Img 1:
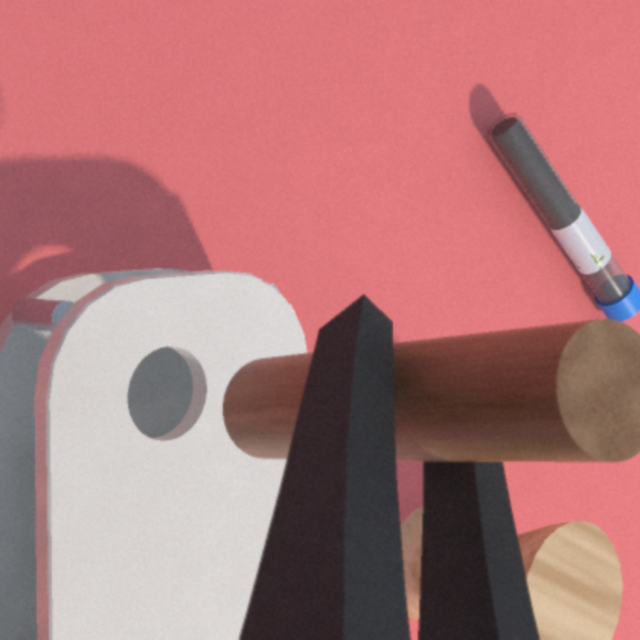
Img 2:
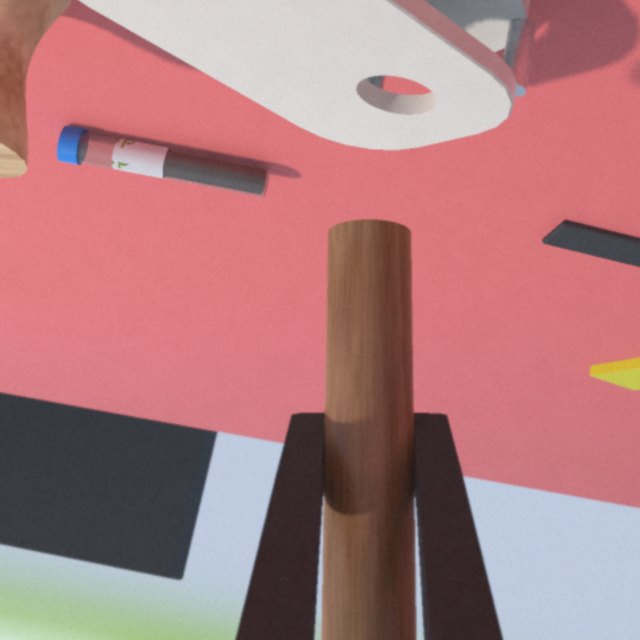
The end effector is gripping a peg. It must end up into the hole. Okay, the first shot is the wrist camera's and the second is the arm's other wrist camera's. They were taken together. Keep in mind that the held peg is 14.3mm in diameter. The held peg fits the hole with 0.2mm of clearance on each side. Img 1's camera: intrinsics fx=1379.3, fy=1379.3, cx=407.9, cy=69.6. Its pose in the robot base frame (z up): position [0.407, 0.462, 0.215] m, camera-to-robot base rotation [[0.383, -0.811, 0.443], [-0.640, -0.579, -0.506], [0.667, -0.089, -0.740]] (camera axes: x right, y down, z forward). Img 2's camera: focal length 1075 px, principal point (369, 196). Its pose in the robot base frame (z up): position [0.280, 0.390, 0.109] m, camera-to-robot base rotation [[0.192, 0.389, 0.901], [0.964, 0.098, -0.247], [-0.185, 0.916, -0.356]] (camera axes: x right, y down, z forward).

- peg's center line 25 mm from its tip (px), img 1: (357, 403)
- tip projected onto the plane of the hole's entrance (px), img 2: (396, 95)
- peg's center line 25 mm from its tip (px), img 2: (369, 378)
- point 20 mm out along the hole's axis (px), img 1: (240, 404)
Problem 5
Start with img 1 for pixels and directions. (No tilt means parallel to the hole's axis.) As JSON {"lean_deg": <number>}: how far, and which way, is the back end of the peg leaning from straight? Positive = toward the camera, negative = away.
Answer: {"lean_deg": 9}
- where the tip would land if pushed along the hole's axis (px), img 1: (168, 392)
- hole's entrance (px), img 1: (168, 393)
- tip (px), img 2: (369, 233)
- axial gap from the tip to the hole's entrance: 26.8 mm
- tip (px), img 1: (266, 408)
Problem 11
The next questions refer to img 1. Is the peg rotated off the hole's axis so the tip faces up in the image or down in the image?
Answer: down
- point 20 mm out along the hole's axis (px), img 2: (376, 197)
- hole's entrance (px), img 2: (396, 95)
